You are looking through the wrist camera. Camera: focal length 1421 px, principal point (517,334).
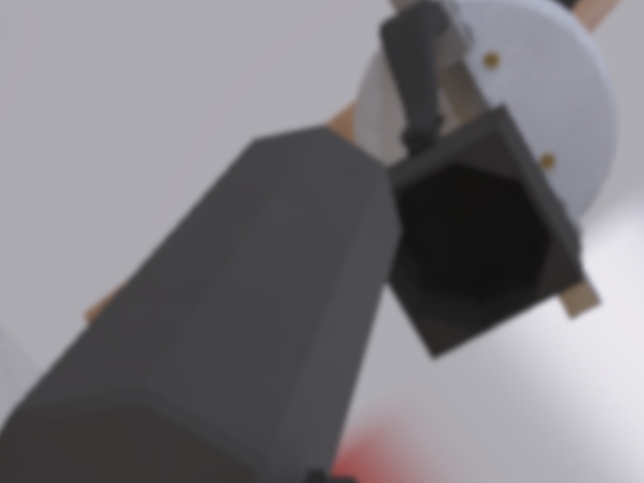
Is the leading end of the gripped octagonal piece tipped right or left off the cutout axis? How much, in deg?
left, 1°
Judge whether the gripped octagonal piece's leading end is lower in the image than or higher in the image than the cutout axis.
higher
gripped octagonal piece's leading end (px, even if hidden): (310,212)
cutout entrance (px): (465,248)
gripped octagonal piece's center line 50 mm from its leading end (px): (268,289)
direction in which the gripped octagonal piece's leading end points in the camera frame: [-0.01, -0.32, 0.95]
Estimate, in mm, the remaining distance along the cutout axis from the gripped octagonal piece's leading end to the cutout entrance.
Unclear when looking along the axis: probably 0 to 26 mm. A look from the side would help.
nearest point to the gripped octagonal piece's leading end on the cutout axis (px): (461,263)
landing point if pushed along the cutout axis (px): (319,199)
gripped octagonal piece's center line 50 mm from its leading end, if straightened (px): (260,285)
